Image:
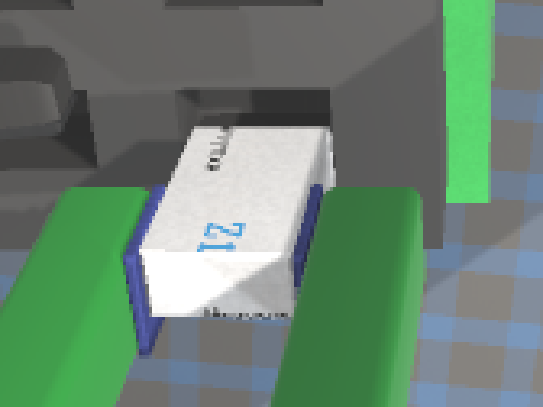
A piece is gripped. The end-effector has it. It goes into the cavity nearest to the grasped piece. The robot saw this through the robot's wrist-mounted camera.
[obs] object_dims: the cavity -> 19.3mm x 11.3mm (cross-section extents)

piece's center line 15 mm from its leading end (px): (242, 222)

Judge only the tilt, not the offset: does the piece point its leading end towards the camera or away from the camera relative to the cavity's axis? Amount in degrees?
1 degree towards
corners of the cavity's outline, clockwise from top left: (173, 89), (329, 88), (334, 168), (183, 169)
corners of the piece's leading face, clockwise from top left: (200, 130), (326, 129), (330, 182), (207, 181)
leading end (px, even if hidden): (265, 156)
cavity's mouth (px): (254, 129)
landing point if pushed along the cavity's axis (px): (276, 118)

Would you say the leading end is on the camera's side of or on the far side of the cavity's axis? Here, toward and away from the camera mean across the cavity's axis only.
camera's side

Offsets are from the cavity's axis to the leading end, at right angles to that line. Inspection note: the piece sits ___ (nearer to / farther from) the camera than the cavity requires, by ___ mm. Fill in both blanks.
Nearer to, 2.4 mm

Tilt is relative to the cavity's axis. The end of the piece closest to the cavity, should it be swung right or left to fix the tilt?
It should be swung left.

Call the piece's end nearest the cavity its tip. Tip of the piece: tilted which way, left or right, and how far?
2° to the right
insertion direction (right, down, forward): [0.07, -0.50, 0.86]
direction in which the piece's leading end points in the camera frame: [0.11, -0.51, 0.85]

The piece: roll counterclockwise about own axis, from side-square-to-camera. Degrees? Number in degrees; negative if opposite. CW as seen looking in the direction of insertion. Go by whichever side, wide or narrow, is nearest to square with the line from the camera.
23
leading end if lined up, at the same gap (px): (243, 167)

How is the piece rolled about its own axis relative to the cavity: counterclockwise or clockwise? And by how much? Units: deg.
1 degree counterclockwise
